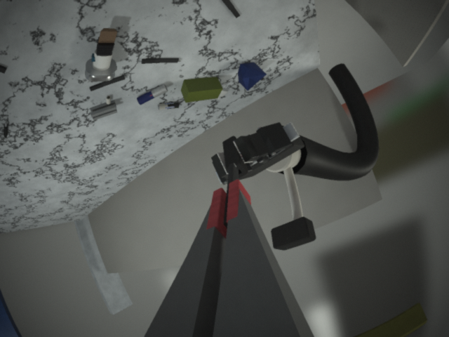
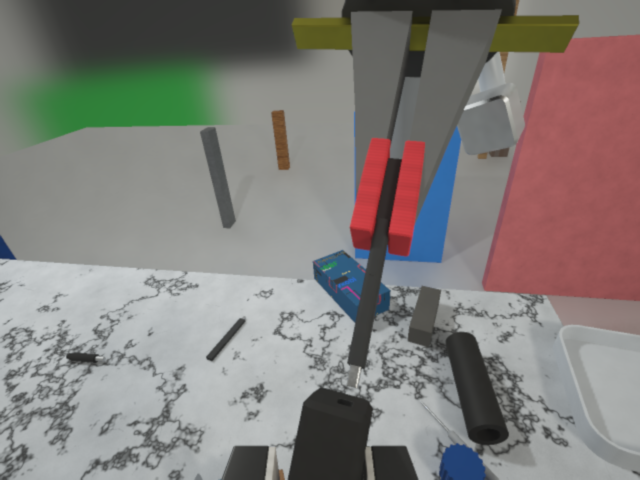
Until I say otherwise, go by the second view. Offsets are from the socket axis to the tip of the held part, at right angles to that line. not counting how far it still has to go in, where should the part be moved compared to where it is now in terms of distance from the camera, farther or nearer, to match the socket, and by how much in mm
nearer, 9.7 mm
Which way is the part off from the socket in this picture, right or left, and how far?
Right, 1.1 mm
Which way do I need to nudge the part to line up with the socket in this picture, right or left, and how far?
Left, 1.1 mm
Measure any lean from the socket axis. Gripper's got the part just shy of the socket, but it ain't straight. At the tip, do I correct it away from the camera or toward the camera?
Away
